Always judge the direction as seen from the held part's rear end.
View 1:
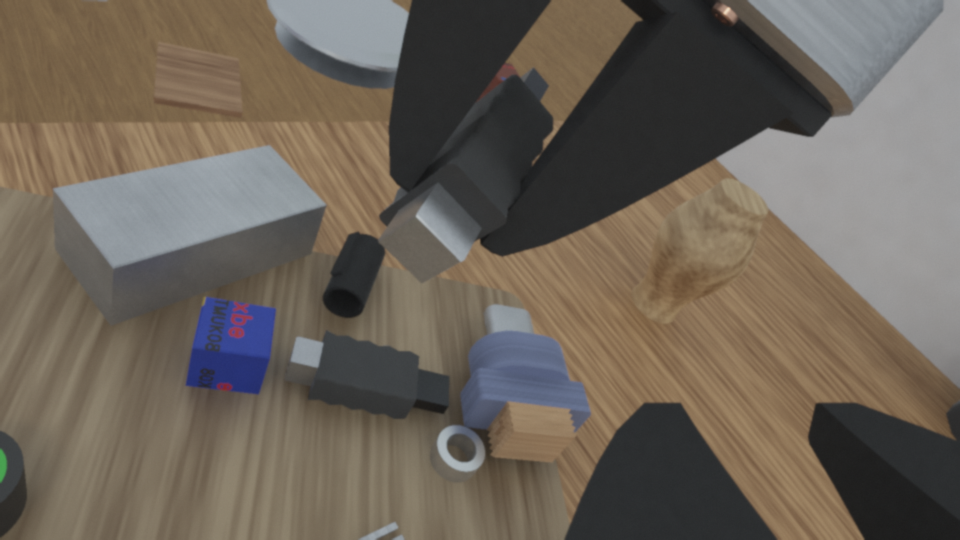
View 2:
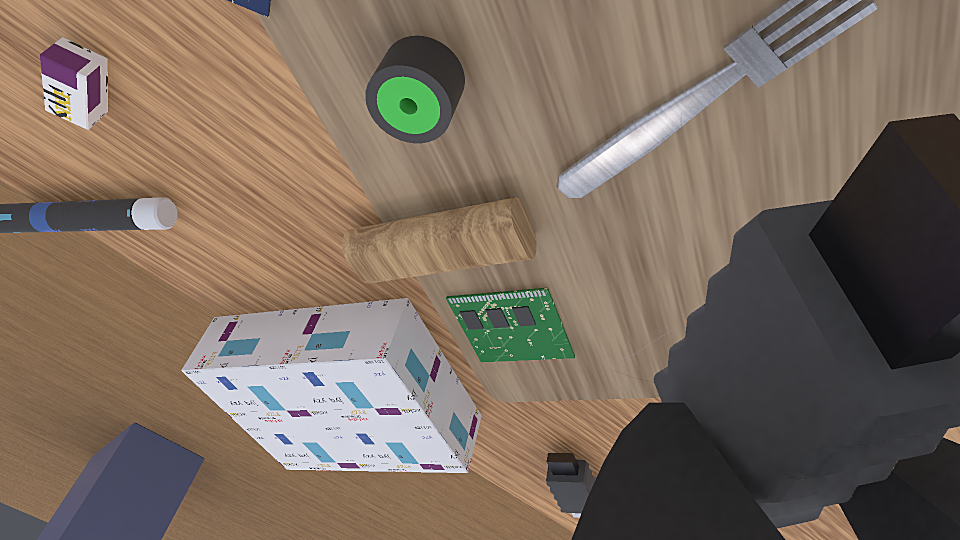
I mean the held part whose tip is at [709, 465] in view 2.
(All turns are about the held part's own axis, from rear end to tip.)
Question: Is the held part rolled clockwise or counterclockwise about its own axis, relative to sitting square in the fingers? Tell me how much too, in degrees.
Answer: counterclockwise, 12 degrees

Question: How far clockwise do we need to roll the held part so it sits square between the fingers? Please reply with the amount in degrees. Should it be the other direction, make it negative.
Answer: 12
